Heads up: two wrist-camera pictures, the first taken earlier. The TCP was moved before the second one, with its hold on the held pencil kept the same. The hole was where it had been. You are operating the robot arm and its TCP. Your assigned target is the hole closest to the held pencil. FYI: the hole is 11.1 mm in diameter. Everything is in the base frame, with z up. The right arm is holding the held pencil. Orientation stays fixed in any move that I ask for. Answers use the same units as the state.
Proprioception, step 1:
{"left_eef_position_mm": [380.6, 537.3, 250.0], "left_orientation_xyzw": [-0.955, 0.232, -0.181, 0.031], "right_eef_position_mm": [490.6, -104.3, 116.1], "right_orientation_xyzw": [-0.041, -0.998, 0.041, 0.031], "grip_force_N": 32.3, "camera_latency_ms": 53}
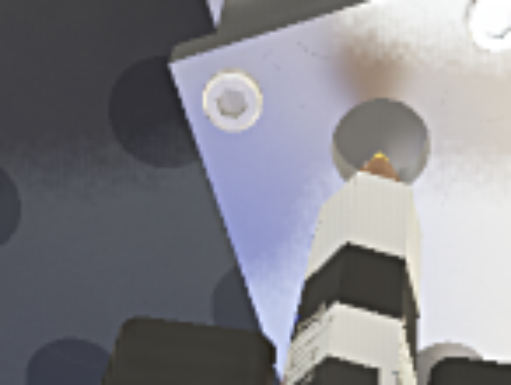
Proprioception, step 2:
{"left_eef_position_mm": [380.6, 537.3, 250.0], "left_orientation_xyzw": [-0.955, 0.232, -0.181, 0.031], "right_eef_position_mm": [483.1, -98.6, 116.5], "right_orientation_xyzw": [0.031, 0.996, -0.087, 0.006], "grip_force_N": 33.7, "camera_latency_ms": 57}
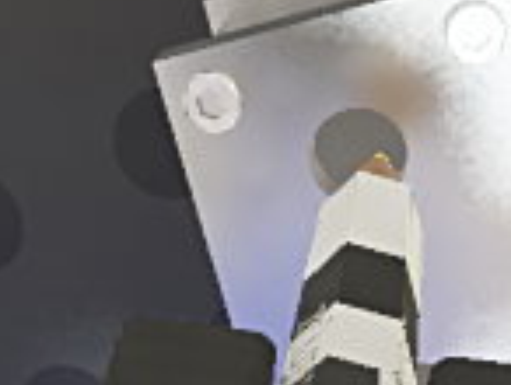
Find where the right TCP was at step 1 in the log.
[490.6, -104.3, 116.1]
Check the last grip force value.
33.7 N
